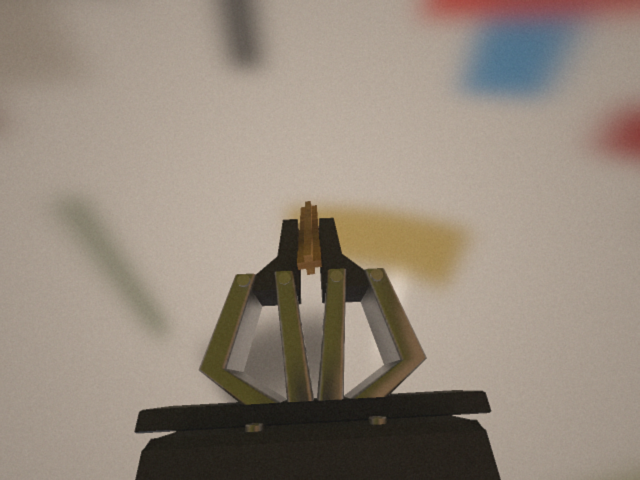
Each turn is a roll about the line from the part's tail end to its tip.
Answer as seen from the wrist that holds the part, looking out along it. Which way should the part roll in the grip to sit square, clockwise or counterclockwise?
clockwise
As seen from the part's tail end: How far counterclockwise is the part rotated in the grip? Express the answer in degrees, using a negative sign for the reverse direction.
+7
